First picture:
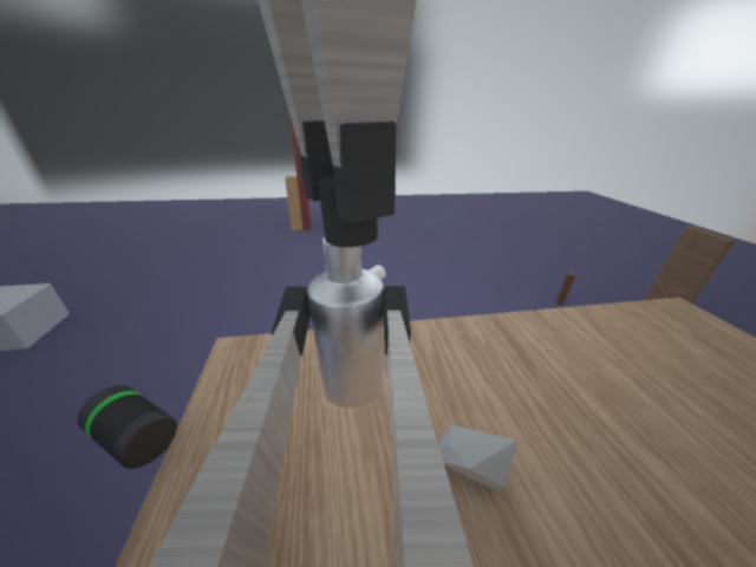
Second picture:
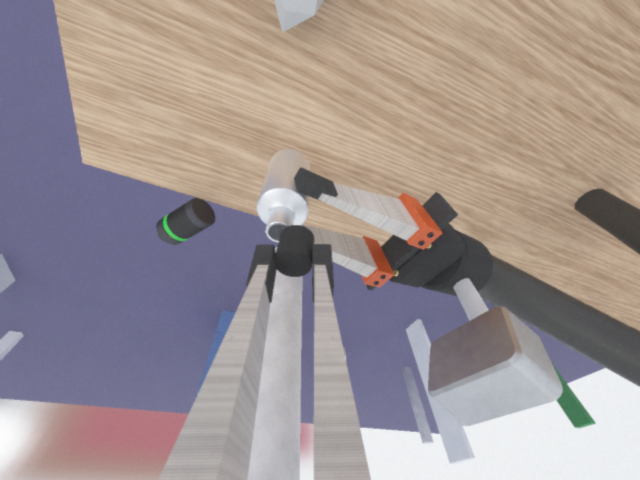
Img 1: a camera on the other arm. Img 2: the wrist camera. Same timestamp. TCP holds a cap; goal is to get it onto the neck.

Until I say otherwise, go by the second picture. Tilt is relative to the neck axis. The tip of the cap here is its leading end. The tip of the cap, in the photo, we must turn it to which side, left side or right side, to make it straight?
left
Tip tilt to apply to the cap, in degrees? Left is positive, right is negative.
+3°
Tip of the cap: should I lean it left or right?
Left.
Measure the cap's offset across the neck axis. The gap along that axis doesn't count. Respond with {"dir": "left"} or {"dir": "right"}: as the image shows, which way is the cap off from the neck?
{"dir": "right"}
